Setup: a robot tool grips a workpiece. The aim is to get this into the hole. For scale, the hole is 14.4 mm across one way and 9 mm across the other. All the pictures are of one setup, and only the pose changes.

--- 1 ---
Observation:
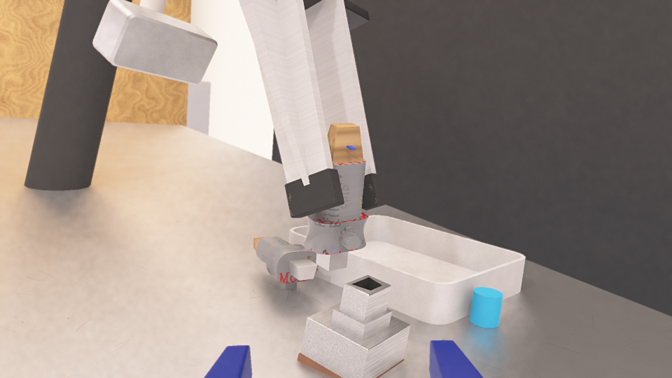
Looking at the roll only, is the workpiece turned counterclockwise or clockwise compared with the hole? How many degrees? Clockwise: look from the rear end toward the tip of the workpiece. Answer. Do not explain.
23° clockwise
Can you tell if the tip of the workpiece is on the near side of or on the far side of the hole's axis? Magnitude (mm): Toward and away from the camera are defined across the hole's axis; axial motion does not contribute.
11.7 mm to the far side
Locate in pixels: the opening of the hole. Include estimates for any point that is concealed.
[368, 284]
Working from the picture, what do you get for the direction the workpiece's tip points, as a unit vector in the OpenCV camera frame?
[-0.08, 0.94, 0.33]

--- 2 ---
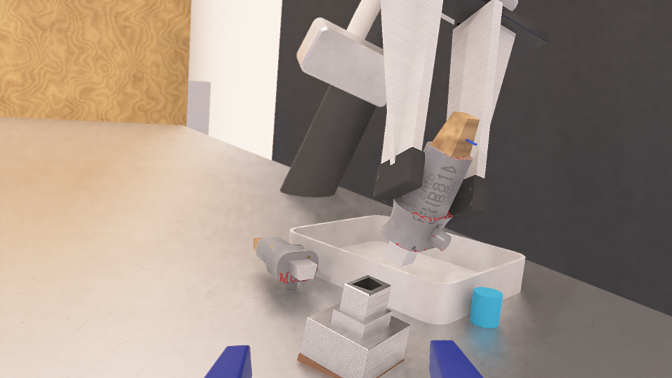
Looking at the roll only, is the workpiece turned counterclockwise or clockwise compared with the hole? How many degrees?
4° clockwise
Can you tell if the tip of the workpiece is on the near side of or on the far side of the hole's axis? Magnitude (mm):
5.4 mm to the near side
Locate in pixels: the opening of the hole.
[368, 284]
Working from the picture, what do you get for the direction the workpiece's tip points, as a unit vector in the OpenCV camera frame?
[-0.35, 0.87, 0.34]

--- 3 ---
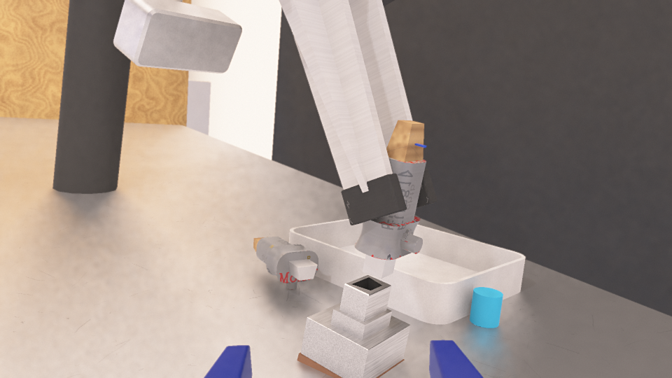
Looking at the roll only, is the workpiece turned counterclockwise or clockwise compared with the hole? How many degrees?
0°
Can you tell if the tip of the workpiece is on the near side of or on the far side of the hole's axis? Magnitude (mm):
2.2 mm to the near side
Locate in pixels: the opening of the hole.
[368, 284]
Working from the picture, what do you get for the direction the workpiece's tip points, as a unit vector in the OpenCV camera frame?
[-0.18, 0.96, 0.24]

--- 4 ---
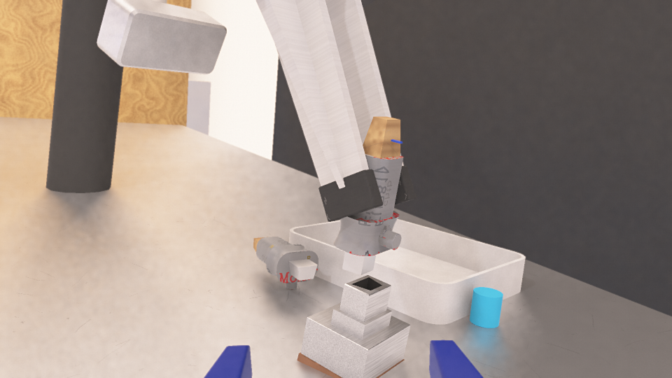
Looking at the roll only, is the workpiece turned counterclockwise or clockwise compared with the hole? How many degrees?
0°
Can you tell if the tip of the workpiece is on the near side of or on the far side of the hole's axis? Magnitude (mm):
2.8 mm to the near side
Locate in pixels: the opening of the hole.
[368, 284]
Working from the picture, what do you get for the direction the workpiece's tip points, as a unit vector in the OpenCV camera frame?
[-0.16, 0.96, 0.24]

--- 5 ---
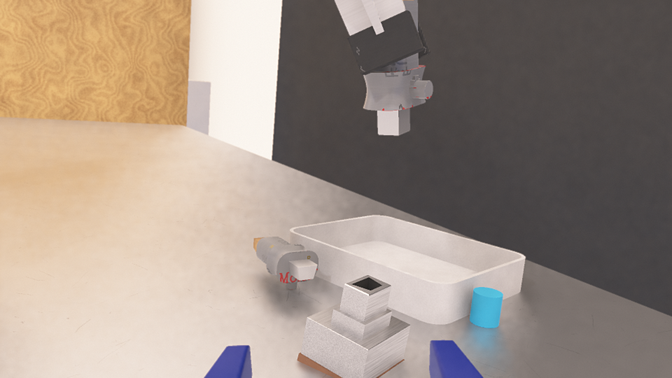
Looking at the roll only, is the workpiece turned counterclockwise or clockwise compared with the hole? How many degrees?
2° counterclockwise
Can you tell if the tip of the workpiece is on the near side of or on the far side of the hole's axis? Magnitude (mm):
0.8 mm to the far side
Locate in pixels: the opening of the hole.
[368, 284]
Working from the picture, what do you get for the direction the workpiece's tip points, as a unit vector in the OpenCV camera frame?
[0.05, 0.95, 0.30]

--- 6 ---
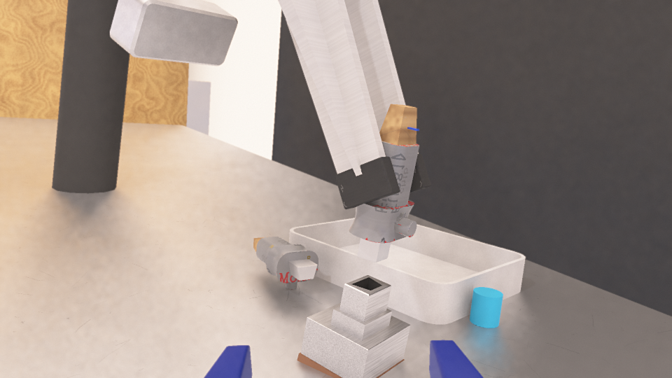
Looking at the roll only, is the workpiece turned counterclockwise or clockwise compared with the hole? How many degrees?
0°
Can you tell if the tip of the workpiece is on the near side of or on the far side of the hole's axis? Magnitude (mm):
0.0 mm
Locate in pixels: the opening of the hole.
[368, 284]
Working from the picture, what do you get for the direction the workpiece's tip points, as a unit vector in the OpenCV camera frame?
[-0.17, 0.96, 0.23]

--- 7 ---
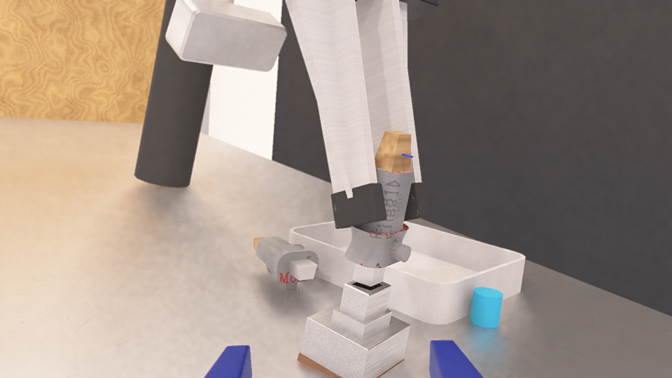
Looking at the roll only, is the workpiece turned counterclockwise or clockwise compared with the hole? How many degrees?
0°
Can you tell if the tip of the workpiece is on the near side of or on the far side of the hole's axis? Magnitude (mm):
0.0 mm
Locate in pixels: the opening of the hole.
[368, 284]
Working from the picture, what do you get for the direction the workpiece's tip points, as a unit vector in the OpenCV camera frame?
[-0.17, 0.96, 0.23]

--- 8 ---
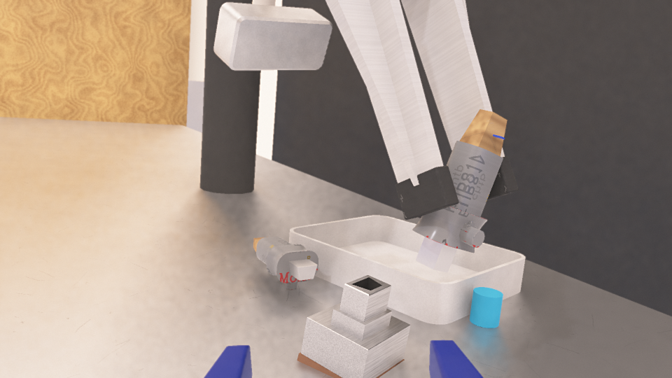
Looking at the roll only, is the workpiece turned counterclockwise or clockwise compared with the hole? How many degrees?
17° clockwise
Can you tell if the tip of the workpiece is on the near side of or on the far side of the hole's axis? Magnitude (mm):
9.8 mm to the near side
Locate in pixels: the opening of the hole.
[368, 284]
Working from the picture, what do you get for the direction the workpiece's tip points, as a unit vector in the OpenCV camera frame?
[-0.35, 0.93, 0.06]
